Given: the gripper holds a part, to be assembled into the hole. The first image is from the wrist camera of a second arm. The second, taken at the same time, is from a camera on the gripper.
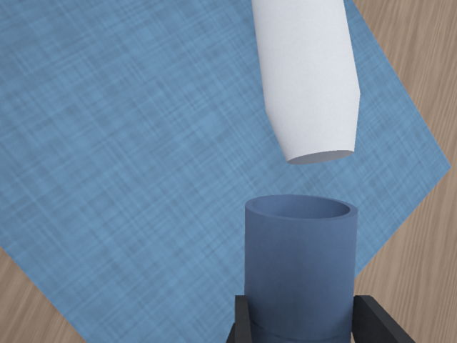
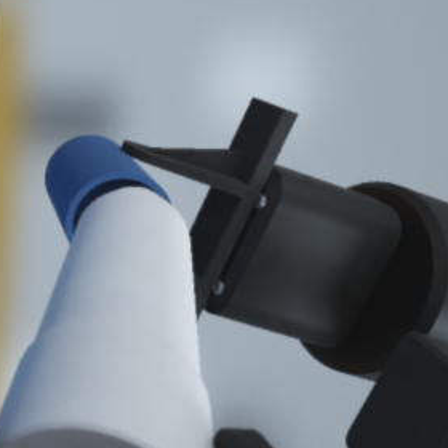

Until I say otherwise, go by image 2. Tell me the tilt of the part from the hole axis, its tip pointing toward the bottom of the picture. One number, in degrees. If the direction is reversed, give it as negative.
0
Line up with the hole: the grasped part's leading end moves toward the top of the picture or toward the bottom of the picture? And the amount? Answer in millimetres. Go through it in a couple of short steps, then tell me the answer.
Tip at [134, 220], hole at [120, 224]
Gap along the axis ≈ 14.4 mm
Pushed straight in, it lands at [122, 203]
Its miss has a component of 20.2 px toward the top of the picture
Scale that way ≈ 3.11 px/mm
Offset = 20.2 / 3.11 = 6.5 mm
Final answer: Down, 6.5 mm
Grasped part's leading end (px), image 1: [319, 157]
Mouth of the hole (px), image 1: [299, 205]
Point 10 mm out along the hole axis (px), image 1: [300, 173]
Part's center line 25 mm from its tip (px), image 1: [307, 81]
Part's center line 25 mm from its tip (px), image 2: [129, 253]
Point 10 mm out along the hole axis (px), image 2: [128, 236]
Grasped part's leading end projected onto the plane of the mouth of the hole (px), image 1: [317, 203]
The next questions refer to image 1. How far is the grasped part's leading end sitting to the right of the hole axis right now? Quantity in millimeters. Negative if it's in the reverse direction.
5.5
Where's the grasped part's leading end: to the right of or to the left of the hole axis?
Right
